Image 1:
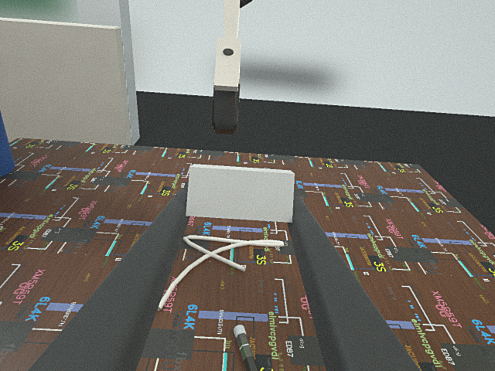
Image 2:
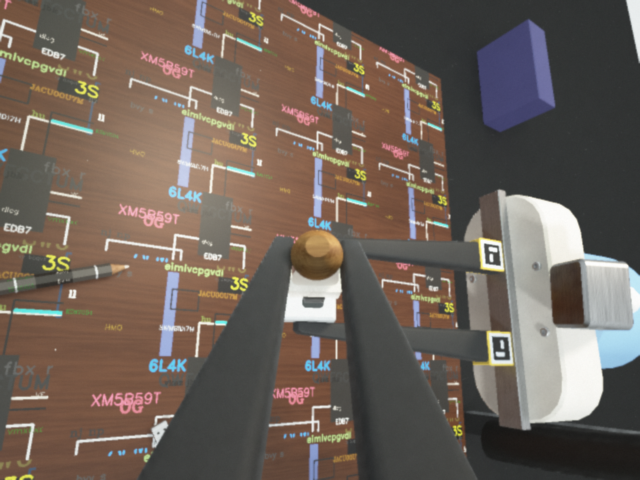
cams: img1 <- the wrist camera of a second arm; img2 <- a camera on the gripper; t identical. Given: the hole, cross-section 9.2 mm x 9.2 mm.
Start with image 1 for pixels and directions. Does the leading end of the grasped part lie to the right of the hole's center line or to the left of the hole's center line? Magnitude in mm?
Right, 0.1 mm
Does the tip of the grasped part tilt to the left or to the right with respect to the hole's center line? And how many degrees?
0°
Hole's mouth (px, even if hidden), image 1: (221, 169)
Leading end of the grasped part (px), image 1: (224, 131)
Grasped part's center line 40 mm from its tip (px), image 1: (231, 19)
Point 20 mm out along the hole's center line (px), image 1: (225, 110)
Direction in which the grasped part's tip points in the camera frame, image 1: [-0.06, 0.99, -0.10]
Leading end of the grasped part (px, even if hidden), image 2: (313, 292)
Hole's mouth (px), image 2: (313, 297)
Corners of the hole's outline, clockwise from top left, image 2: (302, 285), (324, 286), (324, 308), (301, 308)
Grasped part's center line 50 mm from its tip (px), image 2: (315, 266)
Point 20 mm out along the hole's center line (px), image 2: (313, 289)
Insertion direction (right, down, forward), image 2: [-0.03, 0.27, 0.96]
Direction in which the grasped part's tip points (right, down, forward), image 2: [-0.02, 0.26, 0.96]
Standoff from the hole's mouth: 12.8 mm
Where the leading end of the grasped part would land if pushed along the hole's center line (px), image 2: (313, 296)
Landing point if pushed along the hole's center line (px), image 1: (221, 169)
